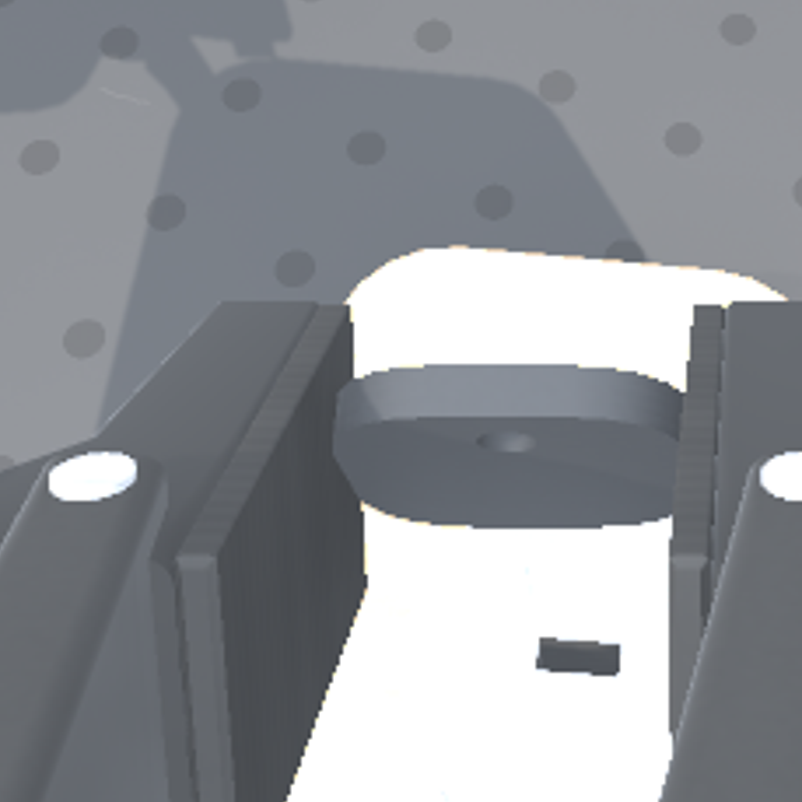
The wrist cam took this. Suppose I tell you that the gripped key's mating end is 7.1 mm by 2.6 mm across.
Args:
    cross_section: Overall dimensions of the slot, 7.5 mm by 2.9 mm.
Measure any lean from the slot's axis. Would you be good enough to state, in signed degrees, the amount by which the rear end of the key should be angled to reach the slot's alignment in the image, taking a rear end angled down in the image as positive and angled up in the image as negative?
+1.8°
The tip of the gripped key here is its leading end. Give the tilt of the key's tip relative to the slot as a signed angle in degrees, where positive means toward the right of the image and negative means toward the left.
+4.3°
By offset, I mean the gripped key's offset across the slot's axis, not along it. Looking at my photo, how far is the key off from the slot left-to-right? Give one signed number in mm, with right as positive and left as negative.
-1 mm
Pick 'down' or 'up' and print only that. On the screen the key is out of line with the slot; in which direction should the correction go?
down
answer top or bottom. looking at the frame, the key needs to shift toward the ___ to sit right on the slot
bottom
